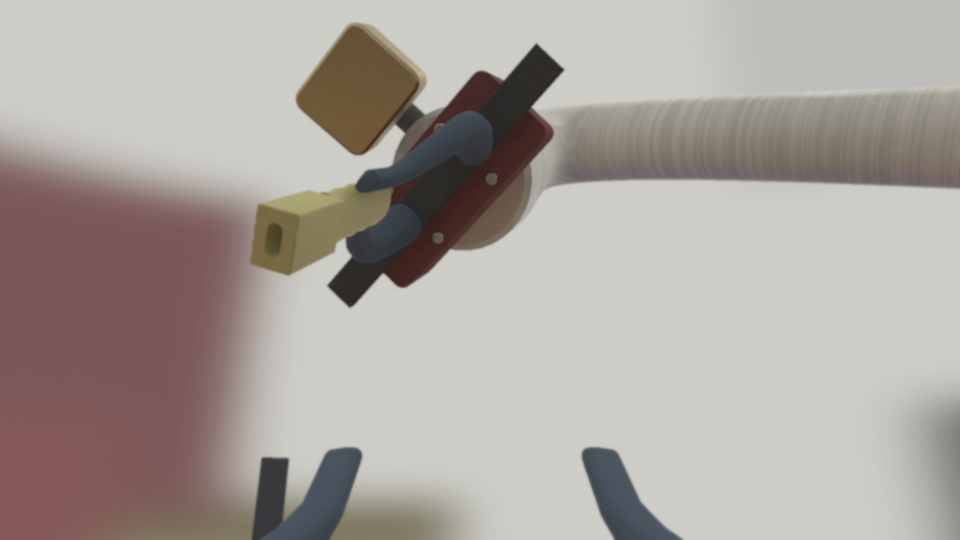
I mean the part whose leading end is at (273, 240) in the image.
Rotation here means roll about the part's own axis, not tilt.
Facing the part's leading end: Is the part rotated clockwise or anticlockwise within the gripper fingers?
anticlockwise
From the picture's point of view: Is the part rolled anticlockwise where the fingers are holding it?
yes
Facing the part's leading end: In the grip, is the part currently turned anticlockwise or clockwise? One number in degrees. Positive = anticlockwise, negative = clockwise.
29
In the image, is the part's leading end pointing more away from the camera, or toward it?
toward
